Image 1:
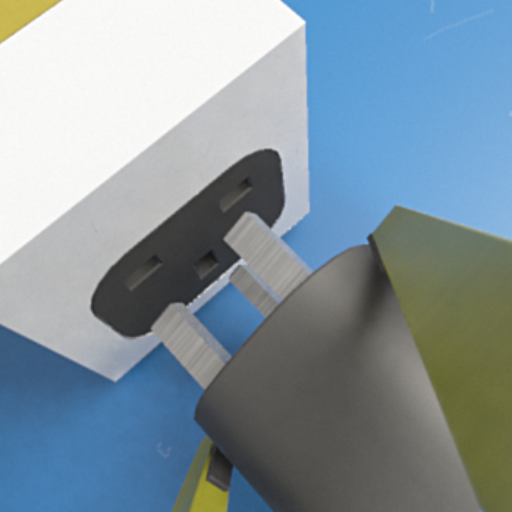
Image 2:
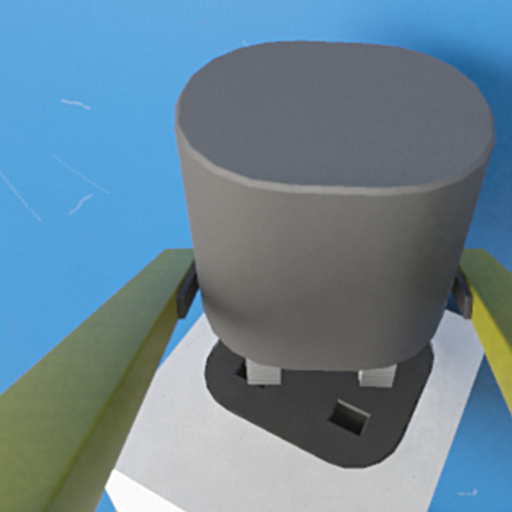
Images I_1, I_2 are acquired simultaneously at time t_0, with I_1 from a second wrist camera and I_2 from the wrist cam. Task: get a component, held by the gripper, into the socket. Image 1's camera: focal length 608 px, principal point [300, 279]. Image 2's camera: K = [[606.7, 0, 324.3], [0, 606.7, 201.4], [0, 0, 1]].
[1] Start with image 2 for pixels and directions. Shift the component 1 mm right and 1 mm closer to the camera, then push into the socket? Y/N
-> No. Twist the component 27° clockwise, as seen from its rear end. Then make that move, and slide it straight in.
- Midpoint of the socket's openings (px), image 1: [200, 251]
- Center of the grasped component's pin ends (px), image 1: [225, 270]
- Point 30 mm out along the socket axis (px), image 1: [305, 361]
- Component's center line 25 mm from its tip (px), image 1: [313, 362]
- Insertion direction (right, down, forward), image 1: [-0.69, -0.69, 0.24]
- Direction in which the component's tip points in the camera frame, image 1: [-0.69, -0.69, 0.24]
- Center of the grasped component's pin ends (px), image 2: [320, 337]
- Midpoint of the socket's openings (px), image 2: [321, 358]
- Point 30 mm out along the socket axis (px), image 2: [328, 268]
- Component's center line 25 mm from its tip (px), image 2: [325, 259]
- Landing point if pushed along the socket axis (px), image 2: [319, 352]
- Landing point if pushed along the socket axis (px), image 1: [205, 249]
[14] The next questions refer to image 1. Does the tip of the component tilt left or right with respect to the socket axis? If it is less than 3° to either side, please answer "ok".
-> ok
